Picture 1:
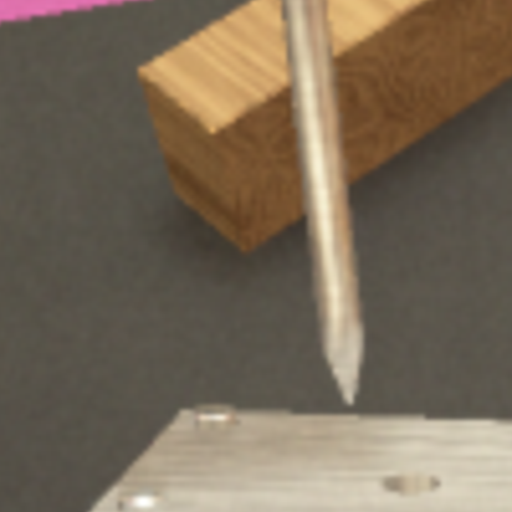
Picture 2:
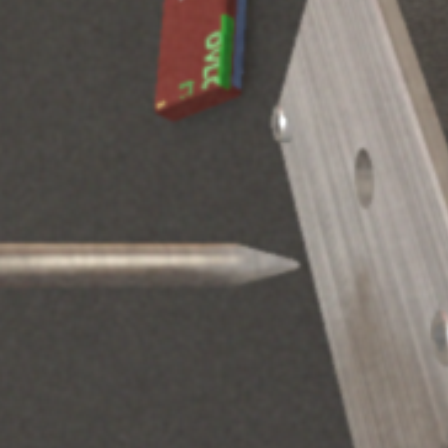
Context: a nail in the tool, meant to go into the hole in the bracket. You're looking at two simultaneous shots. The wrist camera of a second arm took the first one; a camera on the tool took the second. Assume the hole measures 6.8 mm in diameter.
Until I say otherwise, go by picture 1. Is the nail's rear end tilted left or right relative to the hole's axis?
Left
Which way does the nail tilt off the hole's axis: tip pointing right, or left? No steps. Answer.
Right
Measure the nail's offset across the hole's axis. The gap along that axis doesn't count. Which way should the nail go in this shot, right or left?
It should go right.
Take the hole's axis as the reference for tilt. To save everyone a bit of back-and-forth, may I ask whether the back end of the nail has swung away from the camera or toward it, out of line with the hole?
Toward
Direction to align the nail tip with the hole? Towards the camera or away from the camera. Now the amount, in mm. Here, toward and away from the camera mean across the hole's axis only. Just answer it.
Towards, 6.9 mm
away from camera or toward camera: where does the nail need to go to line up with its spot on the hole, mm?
toward camera, 6.9 mm
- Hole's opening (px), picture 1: [410, 483]
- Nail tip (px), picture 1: [349, 402]
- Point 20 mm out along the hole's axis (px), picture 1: [406, 308]
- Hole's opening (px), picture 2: [363, 178]
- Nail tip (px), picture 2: [297, 264]
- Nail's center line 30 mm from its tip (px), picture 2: [25, 264]
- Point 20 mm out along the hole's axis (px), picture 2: [178, 179]
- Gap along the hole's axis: 7.5 mm
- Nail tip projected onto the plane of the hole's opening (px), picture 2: [368, 265]
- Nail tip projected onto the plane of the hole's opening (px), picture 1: [351, 465]
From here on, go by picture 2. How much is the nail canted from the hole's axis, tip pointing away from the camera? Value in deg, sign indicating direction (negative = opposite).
6
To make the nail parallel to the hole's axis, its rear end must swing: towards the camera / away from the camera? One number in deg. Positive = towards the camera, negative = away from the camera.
-6
